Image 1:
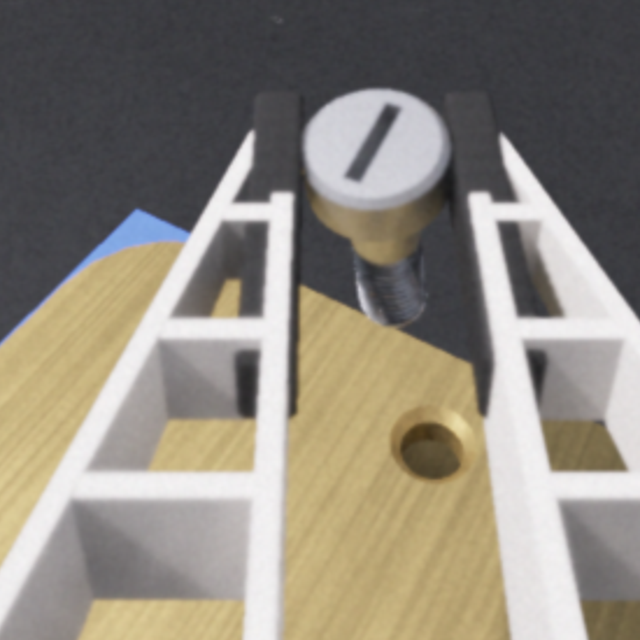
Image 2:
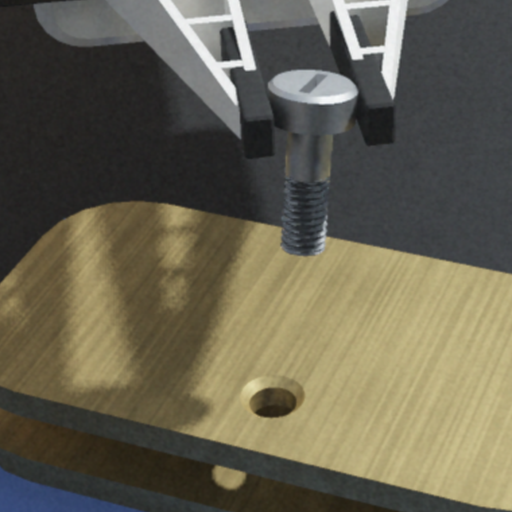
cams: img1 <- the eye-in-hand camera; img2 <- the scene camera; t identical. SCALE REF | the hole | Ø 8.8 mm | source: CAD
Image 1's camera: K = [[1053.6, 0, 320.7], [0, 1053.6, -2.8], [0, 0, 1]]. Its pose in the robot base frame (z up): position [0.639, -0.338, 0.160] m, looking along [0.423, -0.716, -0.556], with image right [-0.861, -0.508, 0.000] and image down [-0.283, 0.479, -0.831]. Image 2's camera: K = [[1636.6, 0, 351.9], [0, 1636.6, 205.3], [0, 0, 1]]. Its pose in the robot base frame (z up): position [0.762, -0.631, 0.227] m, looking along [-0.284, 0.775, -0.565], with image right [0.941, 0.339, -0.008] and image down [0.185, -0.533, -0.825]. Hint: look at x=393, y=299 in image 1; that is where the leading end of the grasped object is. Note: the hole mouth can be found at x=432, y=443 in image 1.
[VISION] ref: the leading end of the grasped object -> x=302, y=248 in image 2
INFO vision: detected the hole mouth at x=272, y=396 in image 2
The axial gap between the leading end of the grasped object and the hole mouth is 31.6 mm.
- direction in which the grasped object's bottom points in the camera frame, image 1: [0.11, 0.72, 0.69]
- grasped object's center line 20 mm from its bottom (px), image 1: x=381, y=202
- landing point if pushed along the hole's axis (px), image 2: x=307, y=385
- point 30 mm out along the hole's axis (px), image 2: x=266, y=265
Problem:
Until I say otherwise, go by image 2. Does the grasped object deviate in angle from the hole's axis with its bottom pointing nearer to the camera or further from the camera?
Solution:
nearer
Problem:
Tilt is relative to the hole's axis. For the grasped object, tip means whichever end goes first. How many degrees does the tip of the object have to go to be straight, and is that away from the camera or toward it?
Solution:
11°, away from the camera
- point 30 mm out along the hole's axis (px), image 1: x=447, y=297
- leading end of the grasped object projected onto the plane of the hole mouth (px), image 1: x=384, y=454
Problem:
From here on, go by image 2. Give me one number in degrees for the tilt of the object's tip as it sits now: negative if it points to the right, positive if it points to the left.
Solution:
+5°
